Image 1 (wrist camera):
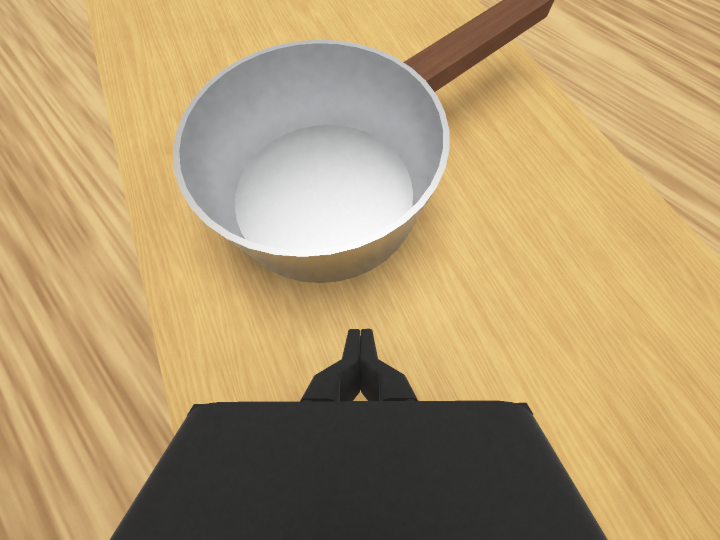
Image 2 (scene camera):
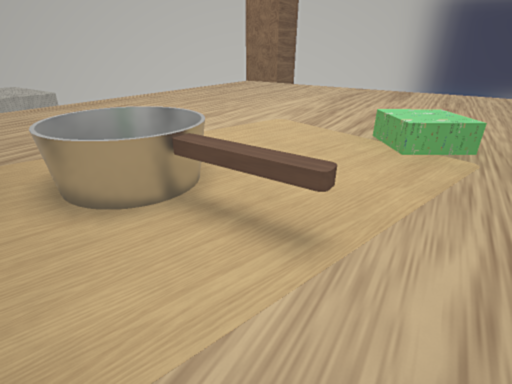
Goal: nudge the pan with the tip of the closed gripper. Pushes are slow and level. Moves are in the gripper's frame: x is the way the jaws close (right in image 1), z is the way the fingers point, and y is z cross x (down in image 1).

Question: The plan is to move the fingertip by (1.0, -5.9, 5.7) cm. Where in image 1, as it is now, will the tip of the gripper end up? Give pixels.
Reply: (377, 203)

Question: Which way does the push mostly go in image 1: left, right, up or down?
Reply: up

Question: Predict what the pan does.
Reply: It slides, and turns counterclockwise by about 10° (seen from above).

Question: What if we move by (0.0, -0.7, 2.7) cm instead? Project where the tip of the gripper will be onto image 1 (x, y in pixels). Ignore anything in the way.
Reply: (360, 307)

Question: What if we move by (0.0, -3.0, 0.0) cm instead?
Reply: (359, 291)
